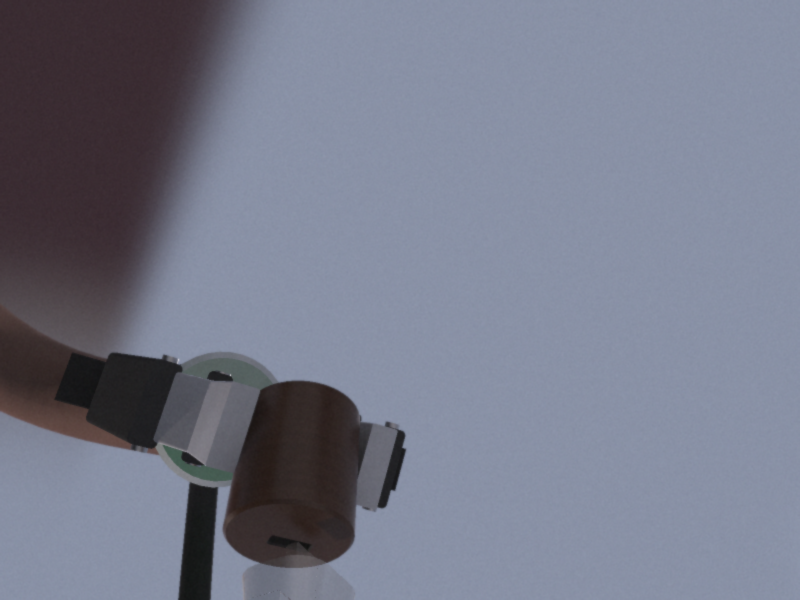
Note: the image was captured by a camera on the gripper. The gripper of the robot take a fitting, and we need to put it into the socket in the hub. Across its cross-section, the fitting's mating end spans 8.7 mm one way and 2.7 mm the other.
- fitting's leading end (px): [302, 552]
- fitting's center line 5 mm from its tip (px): [300, 573]
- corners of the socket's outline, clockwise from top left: [272, 536], [312, 545], [307, 552], [267, 543]
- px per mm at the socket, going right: 4.5
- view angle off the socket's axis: 61.5°
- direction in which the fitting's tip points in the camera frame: [-0.03, -0.65, 0.76]
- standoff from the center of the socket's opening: 0.0029 m
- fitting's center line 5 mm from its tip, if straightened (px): [300, 574]
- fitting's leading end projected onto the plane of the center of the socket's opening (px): [303, 540]

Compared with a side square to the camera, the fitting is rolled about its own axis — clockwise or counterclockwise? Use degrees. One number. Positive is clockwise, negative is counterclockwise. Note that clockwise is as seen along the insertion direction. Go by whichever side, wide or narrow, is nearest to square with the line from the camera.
-33.7

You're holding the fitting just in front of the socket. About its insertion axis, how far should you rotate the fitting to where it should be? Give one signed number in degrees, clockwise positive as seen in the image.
-38.0°

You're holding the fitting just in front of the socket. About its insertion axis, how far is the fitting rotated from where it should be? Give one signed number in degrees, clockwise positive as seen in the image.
+38.0°

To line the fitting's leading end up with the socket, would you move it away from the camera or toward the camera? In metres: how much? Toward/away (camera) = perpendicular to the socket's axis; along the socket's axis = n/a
away, 0.0023 m

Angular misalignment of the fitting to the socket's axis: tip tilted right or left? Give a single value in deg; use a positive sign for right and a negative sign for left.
-0.7
